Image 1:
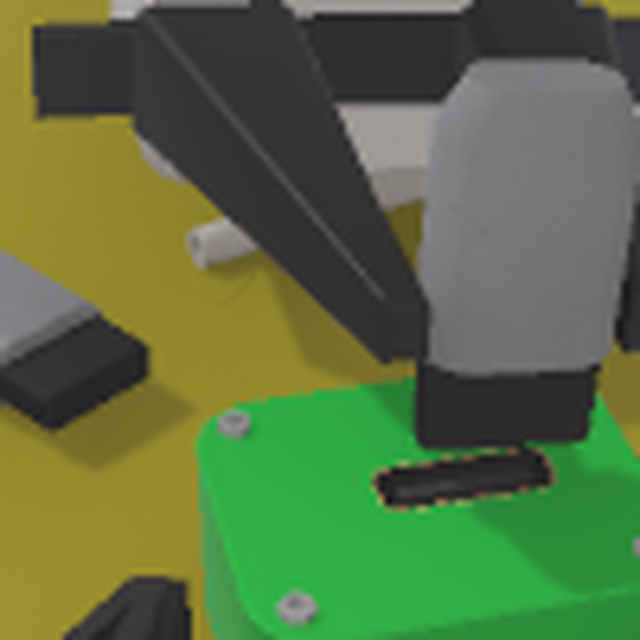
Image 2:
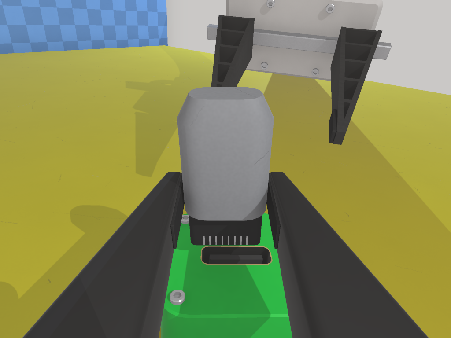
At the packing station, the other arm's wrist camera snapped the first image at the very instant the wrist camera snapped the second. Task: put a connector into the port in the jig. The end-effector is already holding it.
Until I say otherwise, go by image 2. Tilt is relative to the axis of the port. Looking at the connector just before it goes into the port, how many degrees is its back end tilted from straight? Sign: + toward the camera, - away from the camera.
+4°
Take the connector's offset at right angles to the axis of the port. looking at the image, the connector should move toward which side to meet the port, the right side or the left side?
the right side
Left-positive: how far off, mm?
3.8 mm
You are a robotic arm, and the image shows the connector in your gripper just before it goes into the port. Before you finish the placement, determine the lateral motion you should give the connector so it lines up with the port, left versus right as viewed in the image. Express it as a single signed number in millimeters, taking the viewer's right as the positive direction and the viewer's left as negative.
+3.8 mm
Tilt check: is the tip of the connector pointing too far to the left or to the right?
right
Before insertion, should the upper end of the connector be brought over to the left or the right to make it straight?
right
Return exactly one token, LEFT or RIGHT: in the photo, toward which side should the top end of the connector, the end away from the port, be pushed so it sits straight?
RIGHT
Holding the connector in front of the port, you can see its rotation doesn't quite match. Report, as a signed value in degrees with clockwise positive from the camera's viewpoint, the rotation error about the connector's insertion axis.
+3 degrees
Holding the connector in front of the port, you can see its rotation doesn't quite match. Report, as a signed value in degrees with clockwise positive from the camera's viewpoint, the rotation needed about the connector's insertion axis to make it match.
-3 degrees
